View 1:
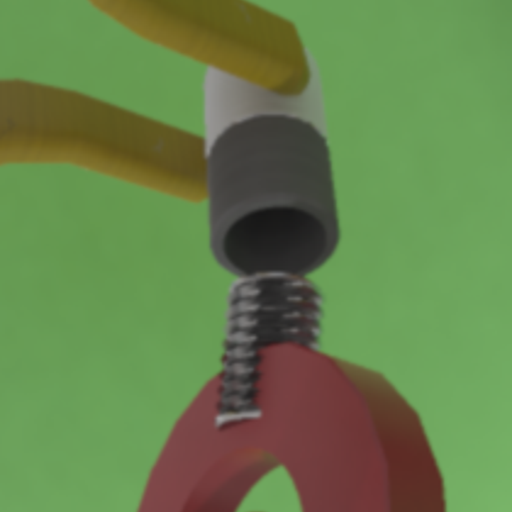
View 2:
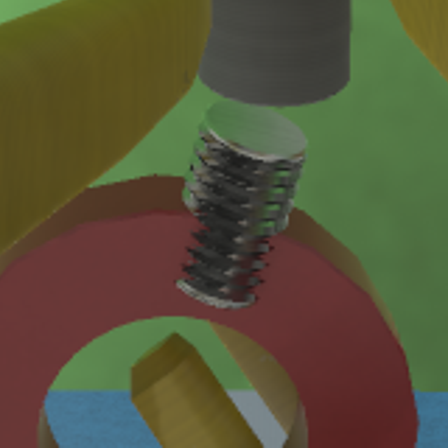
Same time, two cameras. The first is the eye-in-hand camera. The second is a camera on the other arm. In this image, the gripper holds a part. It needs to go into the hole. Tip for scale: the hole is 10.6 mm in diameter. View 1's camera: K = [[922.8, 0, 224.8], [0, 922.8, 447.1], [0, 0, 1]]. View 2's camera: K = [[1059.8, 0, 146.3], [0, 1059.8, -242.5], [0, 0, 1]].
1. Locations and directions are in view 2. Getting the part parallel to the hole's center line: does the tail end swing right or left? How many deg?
right, 16 degrees
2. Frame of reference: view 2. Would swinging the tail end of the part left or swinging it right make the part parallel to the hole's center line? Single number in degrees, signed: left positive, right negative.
-16
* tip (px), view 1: (276, 292)
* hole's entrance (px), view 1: (275, 243)
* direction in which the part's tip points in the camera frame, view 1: [0.09, -0.96, 0.27]
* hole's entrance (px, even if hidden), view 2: (272, 75)
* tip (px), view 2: (256, 126)
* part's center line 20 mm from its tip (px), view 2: (197, 327)
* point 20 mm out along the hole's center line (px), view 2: (272, 289)
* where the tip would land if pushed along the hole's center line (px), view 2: (256, 72)
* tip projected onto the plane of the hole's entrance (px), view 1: (273, 253)
